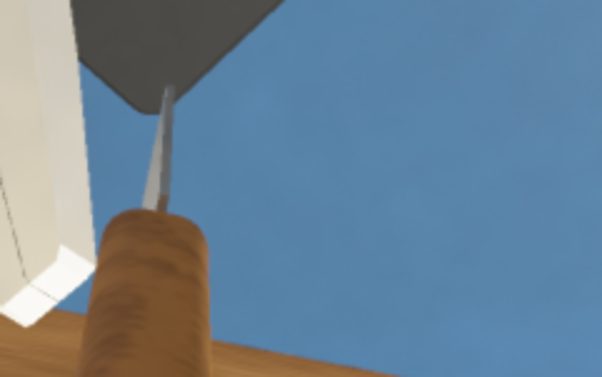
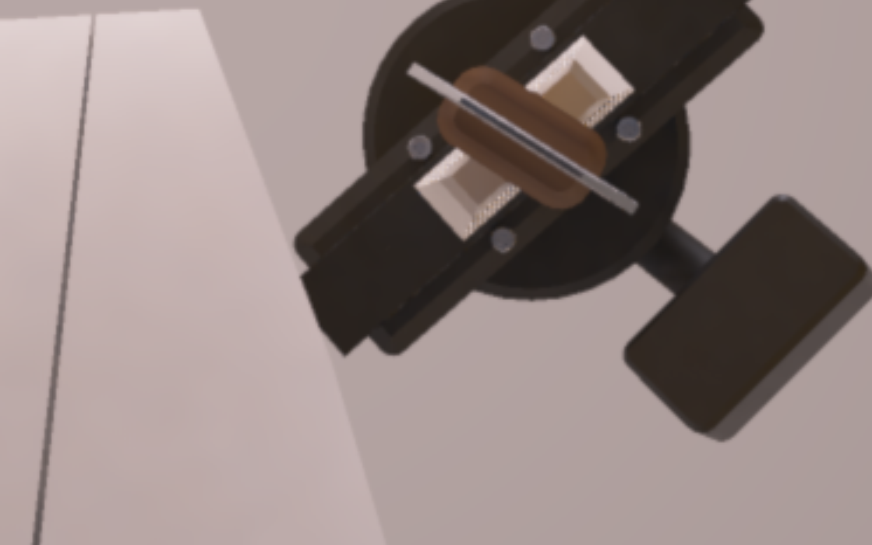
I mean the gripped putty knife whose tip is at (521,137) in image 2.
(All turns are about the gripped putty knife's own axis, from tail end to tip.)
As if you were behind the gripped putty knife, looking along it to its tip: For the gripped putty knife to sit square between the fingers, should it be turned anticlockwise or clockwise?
Anticlockwise

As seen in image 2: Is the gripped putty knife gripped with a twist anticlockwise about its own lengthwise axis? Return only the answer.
Yes

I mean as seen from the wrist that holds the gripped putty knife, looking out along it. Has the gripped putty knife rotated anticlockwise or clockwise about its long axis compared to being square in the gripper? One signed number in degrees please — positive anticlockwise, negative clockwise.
-15.3
